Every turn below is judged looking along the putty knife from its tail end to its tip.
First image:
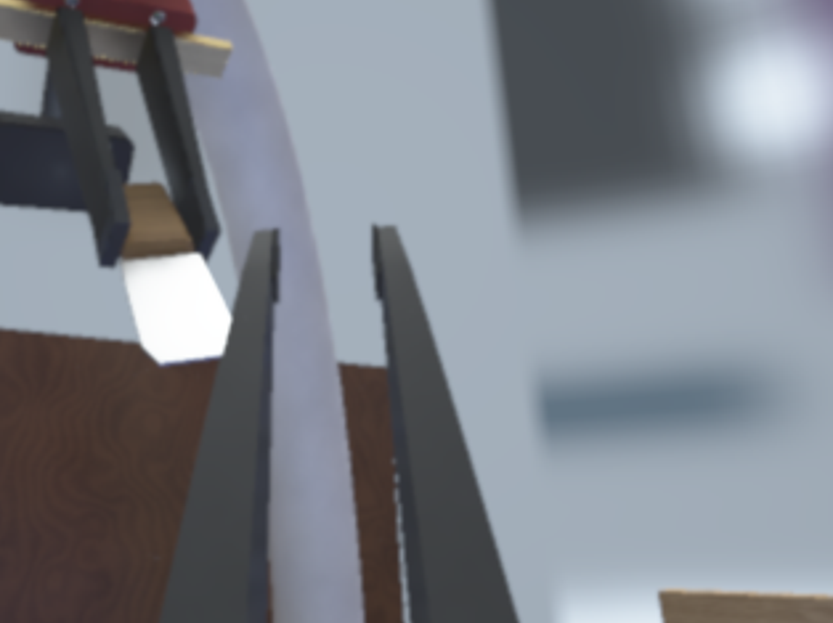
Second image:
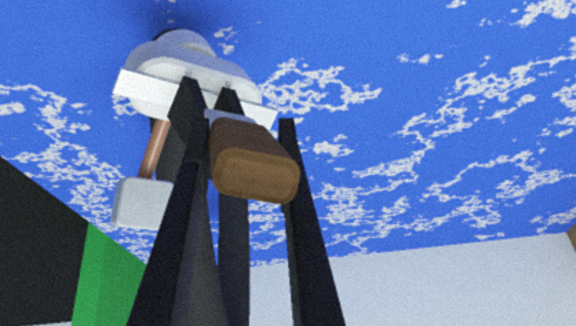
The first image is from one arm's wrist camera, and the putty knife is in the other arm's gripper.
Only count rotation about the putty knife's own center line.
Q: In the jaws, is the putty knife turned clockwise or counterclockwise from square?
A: Clockwise
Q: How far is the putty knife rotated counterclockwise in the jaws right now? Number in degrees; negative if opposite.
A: -12.6
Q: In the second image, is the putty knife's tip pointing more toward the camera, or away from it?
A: Away
